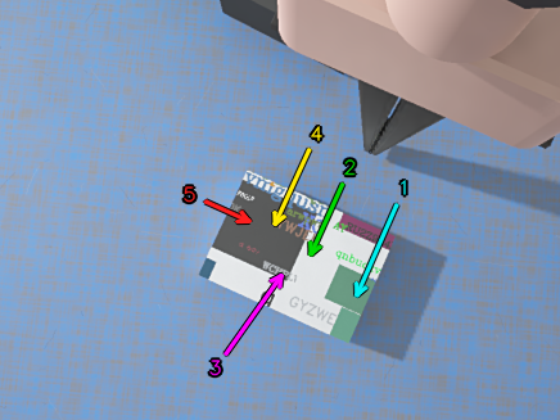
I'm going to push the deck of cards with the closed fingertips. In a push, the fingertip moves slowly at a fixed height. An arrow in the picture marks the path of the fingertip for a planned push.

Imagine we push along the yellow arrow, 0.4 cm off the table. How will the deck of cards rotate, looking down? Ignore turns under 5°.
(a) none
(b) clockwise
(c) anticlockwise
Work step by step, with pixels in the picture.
The push goes from (309, 149) to (275, 223).
In the picture, it goes mostly down.
The center of mass is at (297, 256).
The push's line passes left of the center of mass.
Pushing down, left of the center of mass, turns it counterclockwise.
Answer: c
